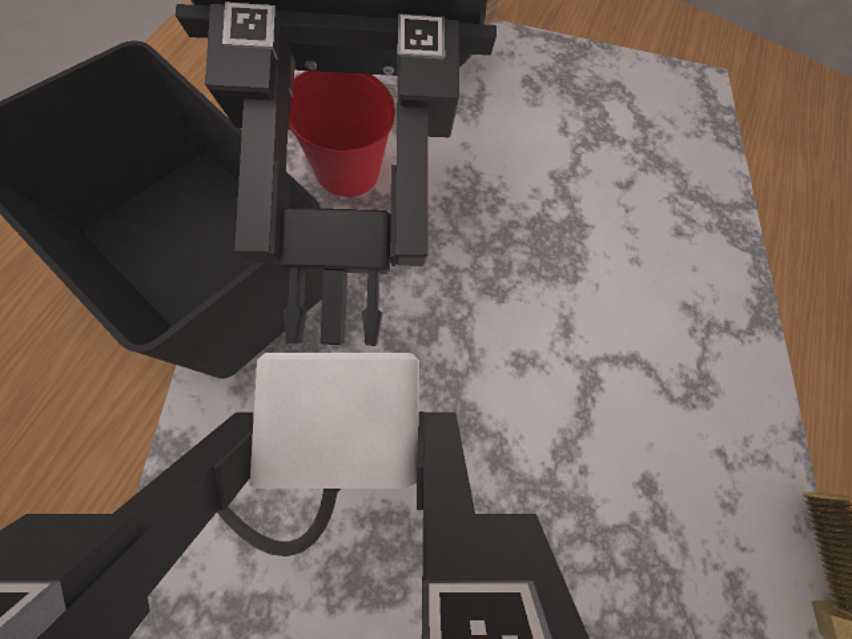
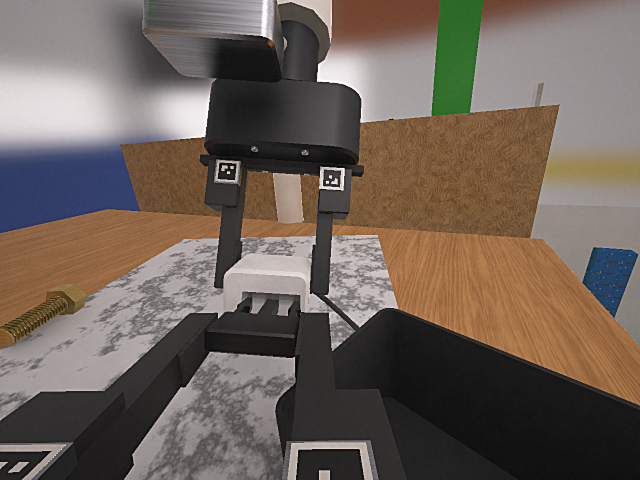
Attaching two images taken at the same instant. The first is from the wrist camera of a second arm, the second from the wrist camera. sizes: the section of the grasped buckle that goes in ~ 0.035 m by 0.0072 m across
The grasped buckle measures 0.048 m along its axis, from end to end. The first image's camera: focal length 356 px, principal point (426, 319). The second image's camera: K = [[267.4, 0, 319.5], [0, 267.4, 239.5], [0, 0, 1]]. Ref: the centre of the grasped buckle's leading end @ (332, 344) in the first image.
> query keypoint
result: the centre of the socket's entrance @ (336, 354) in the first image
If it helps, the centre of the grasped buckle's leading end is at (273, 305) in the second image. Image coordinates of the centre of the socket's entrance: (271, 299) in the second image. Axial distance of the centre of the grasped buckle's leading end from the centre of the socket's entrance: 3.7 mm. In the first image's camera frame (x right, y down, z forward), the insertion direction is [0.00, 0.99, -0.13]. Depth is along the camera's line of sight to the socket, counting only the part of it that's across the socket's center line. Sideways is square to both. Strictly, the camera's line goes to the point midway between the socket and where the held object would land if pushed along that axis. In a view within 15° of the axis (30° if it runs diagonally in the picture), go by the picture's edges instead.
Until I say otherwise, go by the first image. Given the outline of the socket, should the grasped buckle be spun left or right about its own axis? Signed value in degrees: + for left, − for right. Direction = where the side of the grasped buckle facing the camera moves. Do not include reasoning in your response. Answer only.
0
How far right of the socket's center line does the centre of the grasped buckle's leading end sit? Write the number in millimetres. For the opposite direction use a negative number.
-1
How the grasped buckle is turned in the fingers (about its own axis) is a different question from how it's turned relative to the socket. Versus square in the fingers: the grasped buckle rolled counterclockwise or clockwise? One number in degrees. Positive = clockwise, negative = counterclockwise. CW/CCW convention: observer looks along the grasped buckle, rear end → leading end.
4
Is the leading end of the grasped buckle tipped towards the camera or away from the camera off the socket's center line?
away
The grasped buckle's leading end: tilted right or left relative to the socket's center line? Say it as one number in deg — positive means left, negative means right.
0
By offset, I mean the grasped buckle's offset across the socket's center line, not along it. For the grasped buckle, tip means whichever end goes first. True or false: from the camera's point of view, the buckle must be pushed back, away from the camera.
False
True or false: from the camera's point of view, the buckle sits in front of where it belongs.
False
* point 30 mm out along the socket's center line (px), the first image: (338, 271)
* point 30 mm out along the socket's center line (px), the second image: (260, 323)
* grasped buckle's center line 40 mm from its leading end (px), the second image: (255, 335)
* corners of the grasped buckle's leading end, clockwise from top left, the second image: (246, 297), (299, 301), (299, 312), (246, 309)
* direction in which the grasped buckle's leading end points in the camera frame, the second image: [0.02, -0.09, 1.00]
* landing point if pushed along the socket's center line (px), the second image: (274, 302)
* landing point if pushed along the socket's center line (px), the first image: (332, 354)
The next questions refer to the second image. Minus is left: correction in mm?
-2 mm
